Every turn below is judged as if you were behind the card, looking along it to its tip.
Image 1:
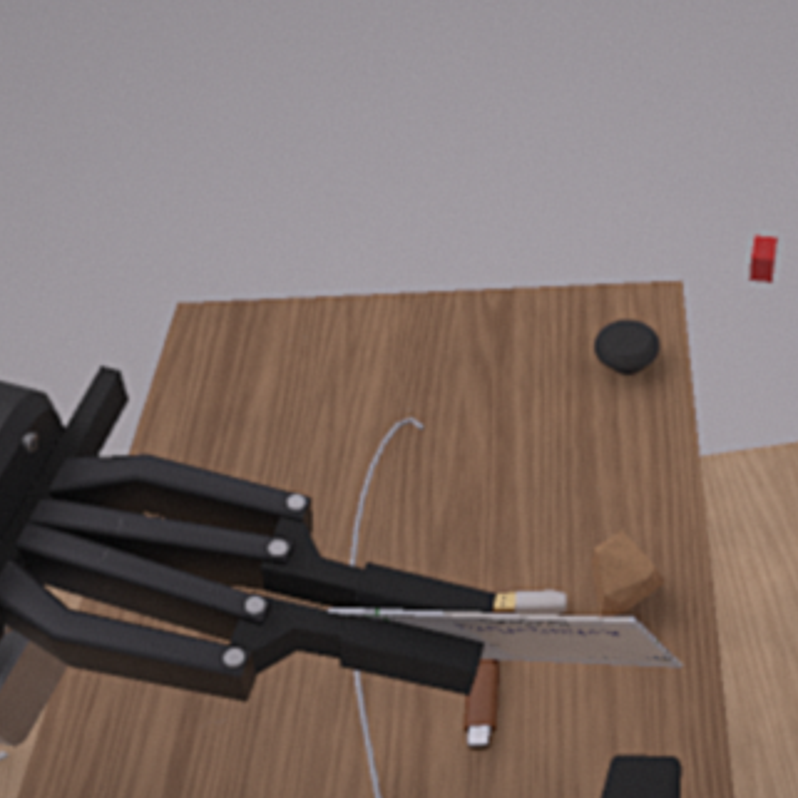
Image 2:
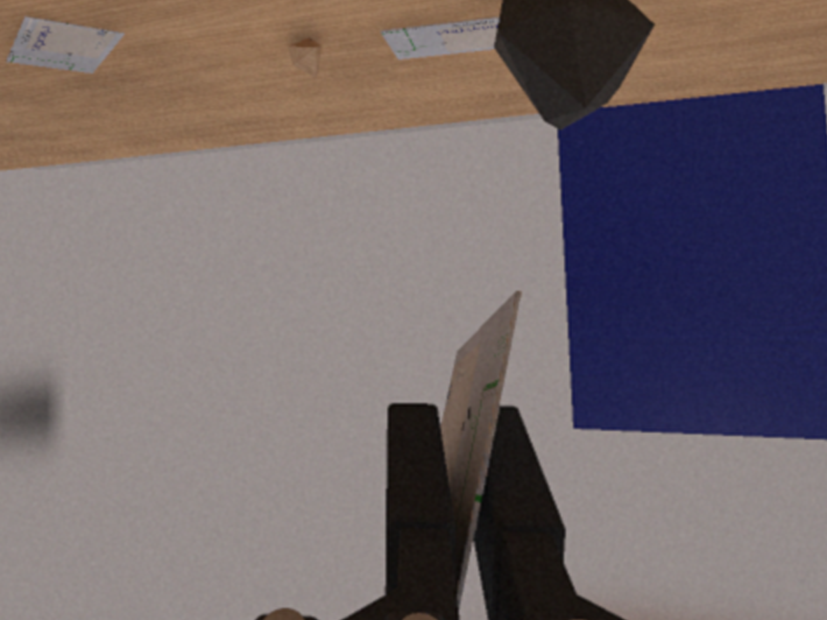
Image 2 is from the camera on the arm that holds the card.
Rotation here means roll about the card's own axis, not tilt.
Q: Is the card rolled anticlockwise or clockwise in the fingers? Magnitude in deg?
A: Clockwise, 13°
